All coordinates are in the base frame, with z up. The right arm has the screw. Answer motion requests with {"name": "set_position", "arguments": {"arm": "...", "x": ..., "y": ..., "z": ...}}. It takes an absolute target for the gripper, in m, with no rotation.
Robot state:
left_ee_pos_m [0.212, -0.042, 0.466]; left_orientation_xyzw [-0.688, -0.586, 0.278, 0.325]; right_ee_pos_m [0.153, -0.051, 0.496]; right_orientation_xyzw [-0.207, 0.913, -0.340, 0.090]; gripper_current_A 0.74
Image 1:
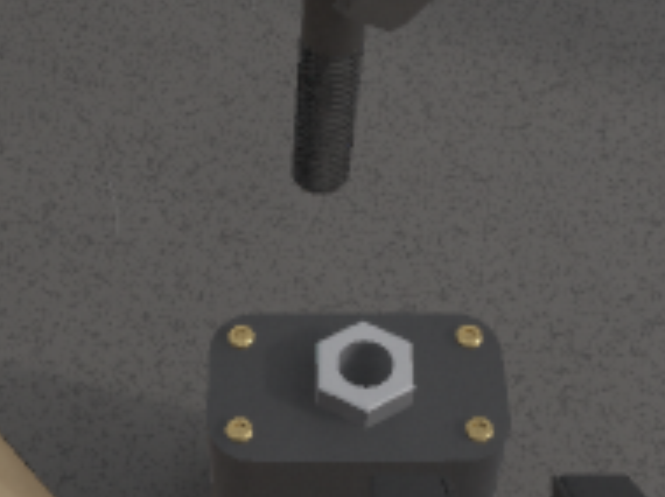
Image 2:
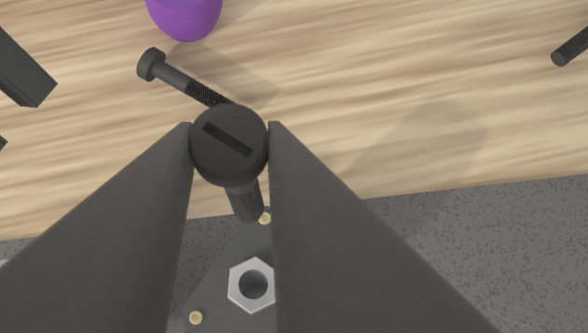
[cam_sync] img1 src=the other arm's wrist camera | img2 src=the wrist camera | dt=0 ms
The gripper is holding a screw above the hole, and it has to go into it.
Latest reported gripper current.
0.74 A
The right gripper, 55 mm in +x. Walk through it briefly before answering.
Now at [0.153, -0.051, 0.496]
Move by [0.055, 0.000, 0.000]
x: 0.153 + 0.055 = 0.208
y: -0.051 + 0.000 = -0.051
z: 0.496 + 0.000 = 0.496
Final answer: {"name": "set_position", "arguments": {"arm": "right", "x": 0.208, "y": -0.051, "z": 0.496}}
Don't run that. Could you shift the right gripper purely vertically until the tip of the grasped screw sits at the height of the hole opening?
{"name": "set_position", "arguments": {"arm": "right", "x": 0.153, "y": -0.051, "z": 0.442}}
